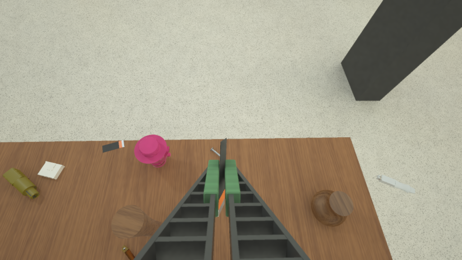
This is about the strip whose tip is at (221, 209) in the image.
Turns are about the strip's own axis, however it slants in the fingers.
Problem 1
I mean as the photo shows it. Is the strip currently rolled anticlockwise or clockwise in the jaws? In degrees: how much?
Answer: Clockwise, 12°
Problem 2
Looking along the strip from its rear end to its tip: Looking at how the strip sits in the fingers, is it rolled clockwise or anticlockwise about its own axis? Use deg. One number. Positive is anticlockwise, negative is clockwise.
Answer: -12
